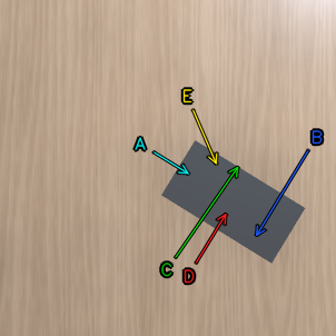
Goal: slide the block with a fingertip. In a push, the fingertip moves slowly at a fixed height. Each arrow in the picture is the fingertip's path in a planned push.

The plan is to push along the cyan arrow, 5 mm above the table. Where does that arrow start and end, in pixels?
From (153, 152) to (187, 173)

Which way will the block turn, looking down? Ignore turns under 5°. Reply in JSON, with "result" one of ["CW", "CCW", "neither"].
{"result": "neither"}
